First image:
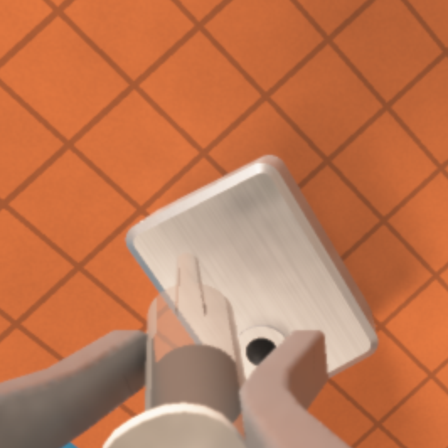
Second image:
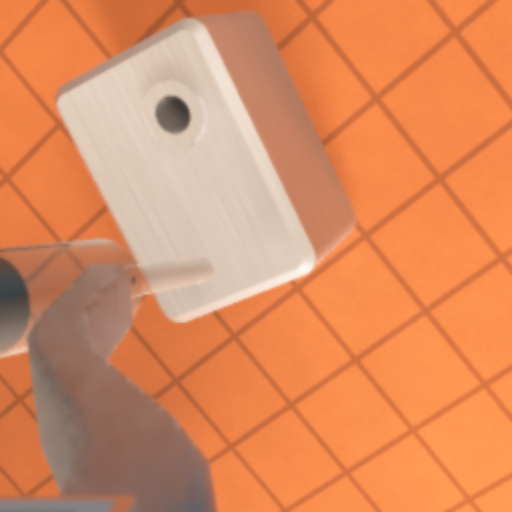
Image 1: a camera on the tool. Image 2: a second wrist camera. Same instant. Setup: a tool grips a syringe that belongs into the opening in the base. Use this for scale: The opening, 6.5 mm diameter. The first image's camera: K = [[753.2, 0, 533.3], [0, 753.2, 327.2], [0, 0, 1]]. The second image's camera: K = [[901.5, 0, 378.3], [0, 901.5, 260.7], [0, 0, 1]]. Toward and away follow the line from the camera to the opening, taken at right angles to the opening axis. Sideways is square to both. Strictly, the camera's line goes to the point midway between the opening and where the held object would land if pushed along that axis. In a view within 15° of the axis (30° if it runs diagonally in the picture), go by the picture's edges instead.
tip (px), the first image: (187, 262)
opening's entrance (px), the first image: (261, 352)
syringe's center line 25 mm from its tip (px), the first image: (192, 322)
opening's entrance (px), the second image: (172, 114)
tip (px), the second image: (203, 269)
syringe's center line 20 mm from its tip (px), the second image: (121, 282)
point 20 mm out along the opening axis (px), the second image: (108, 135)
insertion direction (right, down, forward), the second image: [0.26, -0.30, 0.92]
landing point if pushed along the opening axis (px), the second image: (234, 247)
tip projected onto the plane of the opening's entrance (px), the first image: (197, 250)
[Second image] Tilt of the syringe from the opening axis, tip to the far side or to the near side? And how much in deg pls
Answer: 2 degrees to the near side
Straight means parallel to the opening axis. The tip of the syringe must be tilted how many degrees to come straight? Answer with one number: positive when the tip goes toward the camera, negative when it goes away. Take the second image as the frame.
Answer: -2°
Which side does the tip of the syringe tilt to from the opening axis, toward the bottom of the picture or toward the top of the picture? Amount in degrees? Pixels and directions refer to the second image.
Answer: 15 degrees down
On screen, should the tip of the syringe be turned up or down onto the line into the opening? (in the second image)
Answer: up
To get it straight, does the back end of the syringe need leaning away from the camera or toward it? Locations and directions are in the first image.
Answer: Toward the camera
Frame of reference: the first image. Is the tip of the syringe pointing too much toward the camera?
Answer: Yes
